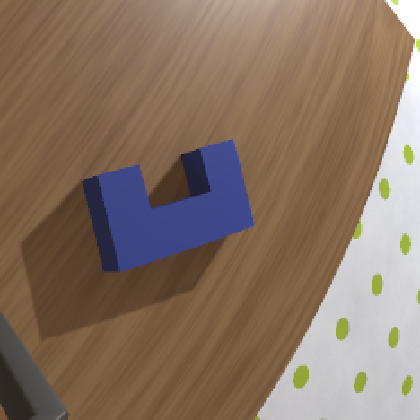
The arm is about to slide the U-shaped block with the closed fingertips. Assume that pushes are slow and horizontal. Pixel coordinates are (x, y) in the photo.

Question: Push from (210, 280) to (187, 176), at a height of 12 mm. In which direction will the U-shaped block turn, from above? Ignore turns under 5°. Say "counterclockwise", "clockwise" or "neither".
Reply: counterclockwise
